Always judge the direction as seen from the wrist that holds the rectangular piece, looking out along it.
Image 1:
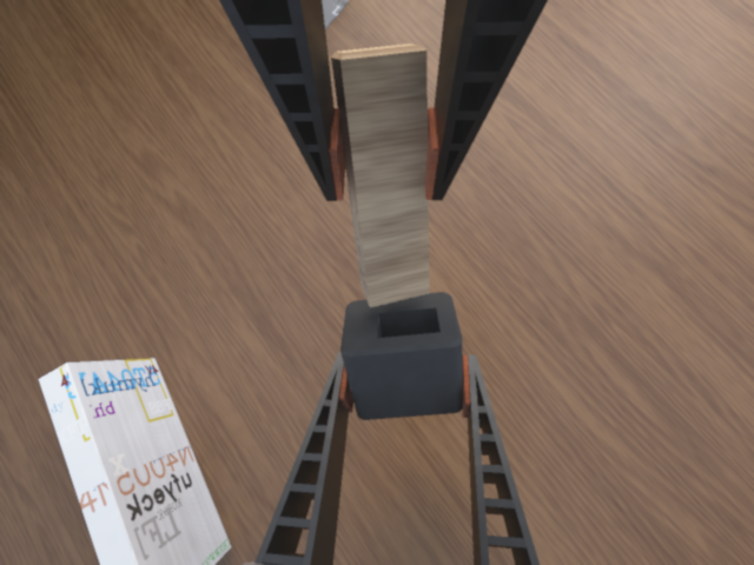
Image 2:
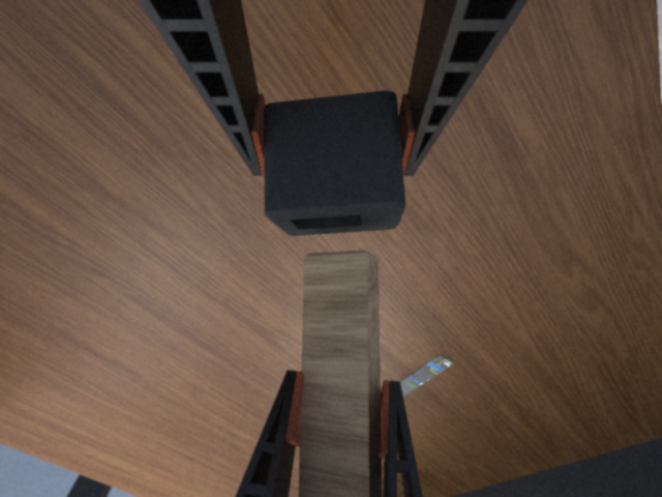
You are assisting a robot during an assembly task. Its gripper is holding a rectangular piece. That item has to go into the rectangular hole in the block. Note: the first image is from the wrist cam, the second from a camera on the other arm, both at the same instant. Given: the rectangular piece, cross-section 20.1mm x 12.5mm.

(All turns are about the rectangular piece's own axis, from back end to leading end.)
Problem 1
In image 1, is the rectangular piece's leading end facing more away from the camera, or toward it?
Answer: Away

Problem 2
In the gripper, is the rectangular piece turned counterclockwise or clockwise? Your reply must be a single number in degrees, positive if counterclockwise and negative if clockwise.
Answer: 16
